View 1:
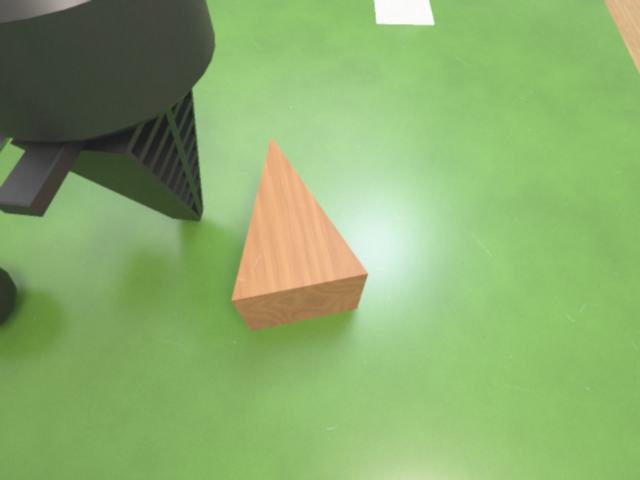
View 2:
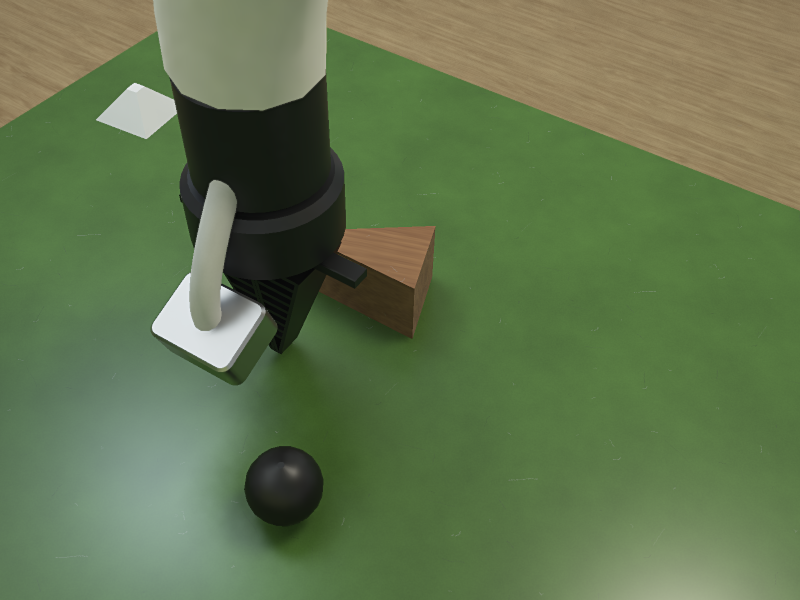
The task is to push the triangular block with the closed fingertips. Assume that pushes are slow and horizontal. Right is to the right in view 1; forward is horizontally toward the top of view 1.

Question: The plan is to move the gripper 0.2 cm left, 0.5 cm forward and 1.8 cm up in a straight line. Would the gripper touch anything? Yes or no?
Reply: No
